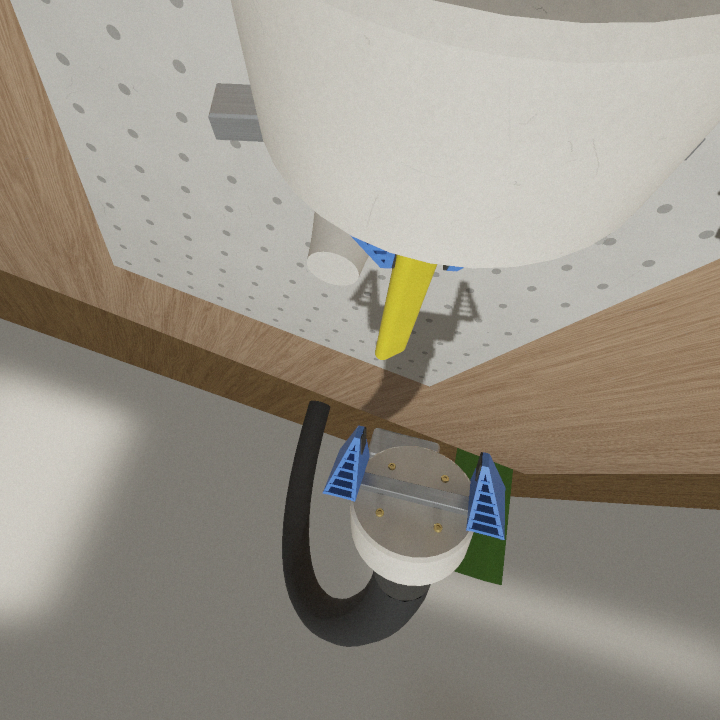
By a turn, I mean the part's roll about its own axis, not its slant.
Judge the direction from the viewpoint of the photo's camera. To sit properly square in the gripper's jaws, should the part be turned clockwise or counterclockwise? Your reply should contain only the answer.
Clockwise

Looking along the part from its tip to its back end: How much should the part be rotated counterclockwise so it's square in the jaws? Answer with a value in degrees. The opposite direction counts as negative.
30.2

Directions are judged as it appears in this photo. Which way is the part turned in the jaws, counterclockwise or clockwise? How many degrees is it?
Counterclockwise, 30.2 deg

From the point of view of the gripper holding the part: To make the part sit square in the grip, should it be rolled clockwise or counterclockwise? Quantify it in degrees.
Clockwise, 30.2 deg
